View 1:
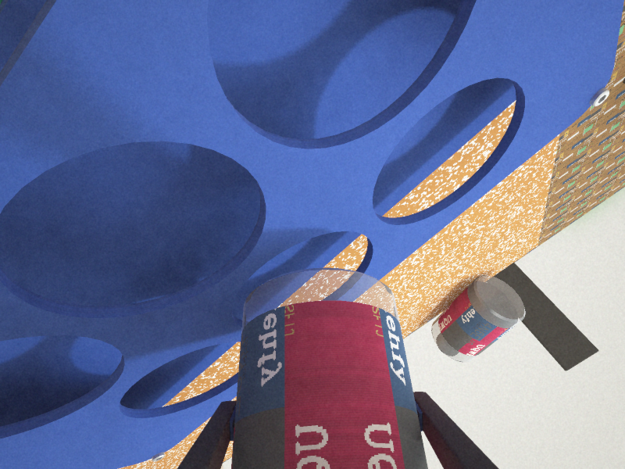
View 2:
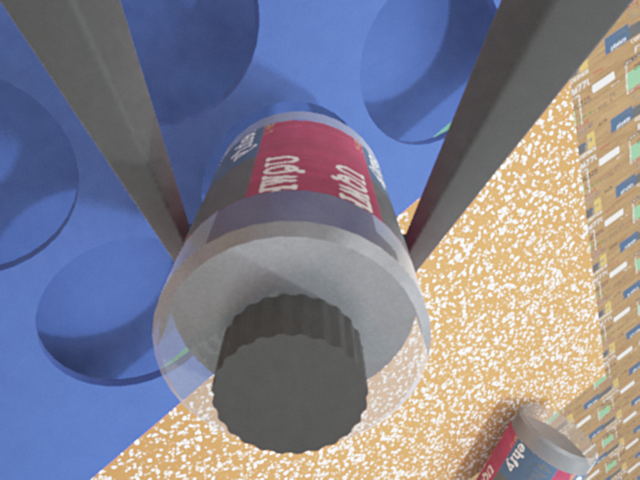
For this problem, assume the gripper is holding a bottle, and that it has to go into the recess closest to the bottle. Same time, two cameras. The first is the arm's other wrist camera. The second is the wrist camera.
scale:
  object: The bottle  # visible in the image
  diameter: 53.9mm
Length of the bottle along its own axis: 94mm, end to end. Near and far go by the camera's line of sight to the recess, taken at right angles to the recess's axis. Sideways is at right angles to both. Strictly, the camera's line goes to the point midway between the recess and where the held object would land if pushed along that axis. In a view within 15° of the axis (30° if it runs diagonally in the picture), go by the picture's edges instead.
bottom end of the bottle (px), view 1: (319, 304)
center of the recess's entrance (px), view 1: (306, 285)
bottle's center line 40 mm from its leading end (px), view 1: (326, 426)
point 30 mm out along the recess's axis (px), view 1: (345, 355)
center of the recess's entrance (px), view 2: (287, 187)
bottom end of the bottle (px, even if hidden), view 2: (299, 191)
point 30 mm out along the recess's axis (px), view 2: (324, 224)
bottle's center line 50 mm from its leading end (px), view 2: (296, 268)
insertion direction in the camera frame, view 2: [-0.42, -0.43, 0.80]
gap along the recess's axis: 0.0104 m
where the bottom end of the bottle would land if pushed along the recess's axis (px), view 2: (287, 180)
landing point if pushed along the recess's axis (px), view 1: (306, 282)
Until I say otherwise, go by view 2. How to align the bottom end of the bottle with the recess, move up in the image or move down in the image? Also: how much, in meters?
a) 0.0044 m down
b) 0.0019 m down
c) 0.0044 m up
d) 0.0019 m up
b
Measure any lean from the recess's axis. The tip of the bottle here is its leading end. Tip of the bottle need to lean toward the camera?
Yes
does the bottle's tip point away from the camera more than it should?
yes
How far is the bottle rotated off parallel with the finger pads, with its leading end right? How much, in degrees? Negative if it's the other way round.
0
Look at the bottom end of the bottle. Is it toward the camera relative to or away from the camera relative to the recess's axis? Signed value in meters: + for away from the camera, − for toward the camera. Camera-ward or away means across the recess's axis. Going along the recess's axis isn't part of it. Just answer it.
-0.0018
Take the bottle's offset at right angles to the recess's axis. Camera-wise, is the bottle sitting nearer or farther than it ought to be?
nearer
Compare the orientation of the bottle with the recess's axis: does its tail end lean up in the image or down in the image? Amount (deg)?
down, 17°
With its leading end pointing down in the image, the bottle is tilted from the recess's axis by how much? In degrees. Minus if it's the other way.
-17
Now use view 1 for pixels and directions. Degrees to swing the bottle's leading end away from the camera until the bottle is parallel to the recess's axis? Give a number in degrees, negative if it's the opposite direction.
-7
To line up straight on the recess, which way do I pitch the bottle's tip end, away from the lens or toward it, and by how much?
Toward the lens, 7°
